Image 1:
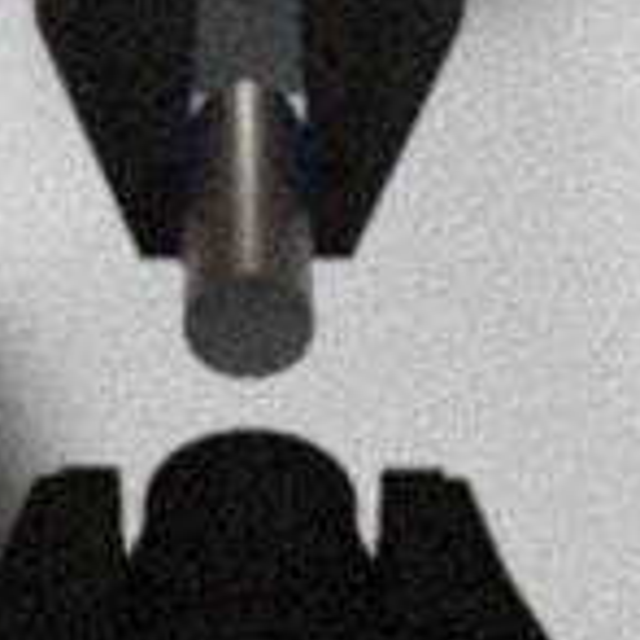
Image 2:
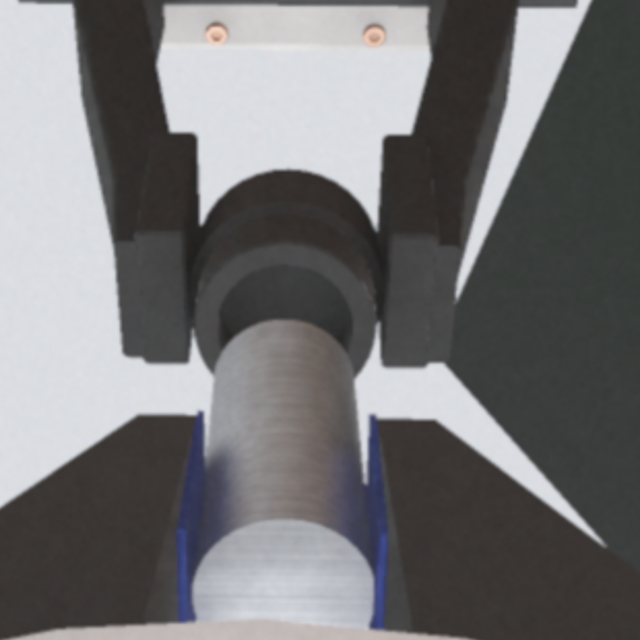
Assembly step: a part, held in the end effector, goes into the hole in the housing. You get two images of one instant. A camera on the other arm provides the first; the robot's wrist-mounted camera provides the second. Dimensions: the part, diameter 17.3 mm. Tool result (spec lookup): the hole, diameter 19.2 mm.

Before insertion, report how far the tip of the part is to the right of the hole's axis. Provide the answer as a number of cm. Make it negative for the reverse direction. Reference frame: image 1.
-0.03

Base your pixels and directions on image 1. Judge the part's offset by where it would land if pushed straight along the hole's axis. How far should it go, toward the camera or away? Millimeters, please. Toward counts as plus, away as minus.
-4.9 mm

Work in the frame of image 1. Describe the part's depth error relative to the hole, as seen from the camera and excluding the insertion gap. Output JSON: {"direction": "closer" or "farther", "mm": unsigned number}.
{"direction": "closer", "mm": 4.9}

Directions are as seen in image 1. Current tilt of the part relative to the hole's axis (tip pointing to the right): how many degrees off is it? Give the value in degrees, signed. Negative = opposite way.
1
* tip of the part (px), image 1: (249, 328)
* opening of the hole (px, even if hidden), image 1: (250, 506)
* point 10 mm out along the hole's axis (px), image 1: (250, 449)
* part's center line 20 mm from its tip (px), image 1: (247, 236)
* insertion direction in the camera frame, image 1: [-0.02, 0.75, -0.66]
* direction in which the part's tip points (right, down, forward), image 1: [0.00, 0.76, -0.65]
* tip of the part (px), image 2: (283, 384)
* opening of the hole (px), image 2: (284, 328)
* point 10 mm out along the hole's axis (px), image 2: (283, 359)
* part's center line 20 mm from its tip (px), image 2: (283, 464)
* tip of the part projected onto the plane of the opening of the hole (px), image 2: (287, 296)
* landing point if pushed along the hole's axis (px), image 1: (248, 476)
